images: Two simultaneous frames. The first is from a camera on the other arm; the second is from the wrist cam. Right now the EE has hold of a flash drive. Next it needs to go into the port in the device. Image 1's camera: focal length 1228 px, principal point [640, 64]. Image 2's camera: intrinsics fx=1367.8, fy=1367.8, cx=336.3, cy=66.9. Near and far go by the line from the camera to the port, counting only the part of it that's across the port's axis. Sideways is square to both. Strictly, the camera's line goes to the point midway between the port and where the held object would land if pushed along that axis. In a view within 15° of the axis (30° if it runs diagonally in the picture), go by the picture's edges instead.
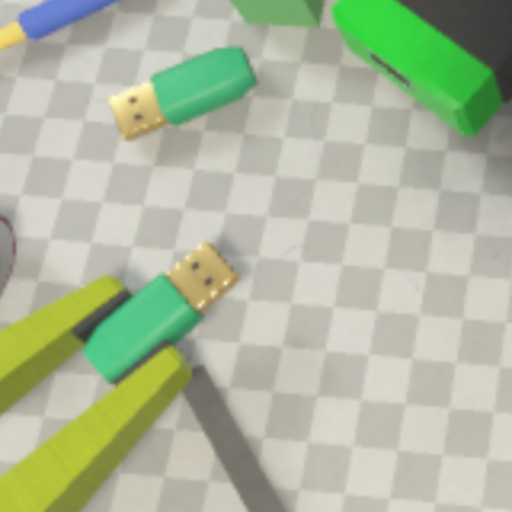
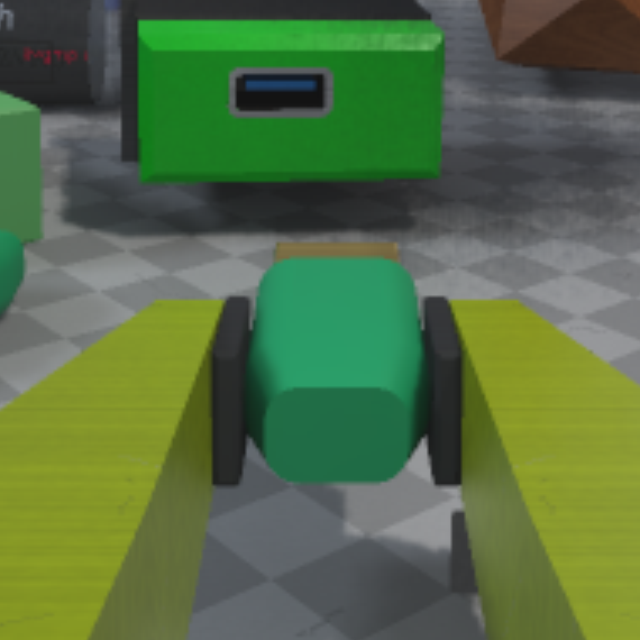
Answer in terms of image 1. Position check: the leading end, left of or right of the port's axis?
Right
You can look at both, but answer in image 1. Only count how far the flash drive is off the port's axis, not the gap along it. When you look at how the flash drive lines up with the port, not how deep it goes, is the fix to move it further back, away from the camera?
No
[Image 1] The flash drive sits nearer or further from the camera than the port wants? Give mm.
Further, 3.0 mm.
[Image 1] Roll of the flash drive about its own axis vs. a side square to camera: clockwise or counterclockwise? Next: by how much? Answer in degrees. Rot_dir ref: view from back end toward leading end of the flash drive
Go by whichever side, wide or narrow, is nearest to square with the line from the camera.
Can't tell exactly from this view: probably between 12° counterclockwise and 41° counterclockwise. I'd look again from closer, or from another side.
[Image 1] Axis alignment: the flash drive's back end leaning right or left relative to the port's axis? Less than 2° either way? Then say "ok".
Left
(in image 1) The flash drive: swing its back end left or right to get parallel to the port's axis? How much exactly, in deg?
Right, 7°
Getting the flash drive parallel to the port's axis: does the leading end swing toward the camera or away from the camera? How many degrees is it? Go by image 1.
Away, 3°
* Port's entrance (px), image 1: [390, 70]
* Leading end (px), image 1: [224, 259]
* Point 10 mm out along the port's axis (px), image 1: [363, 99]
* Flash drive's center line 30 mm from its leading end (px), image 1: [120, 349]
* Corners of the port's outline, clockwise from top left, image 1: [370, 52], [407, 80], [411, 88], [374, 60]
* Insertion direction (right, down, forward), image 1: [0.61, -0.73, 0.31]
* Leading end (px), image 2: [336, 263]
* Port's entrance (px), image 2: [280, 92]
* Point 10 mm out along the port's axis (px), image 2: [287, 109]
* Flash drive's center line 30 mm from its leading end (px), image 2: [336, 398]
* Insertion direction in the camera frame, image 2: [-0.13, -0.21, 0.97]
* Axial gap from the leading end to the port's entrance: 60.1 mm
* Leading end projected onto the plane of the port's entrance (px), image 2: [280, 115]
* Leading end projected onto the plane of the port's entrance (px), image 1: [393, 75]
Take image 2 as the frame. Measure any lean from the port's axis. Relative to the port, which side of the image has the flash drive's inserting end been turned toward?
Right
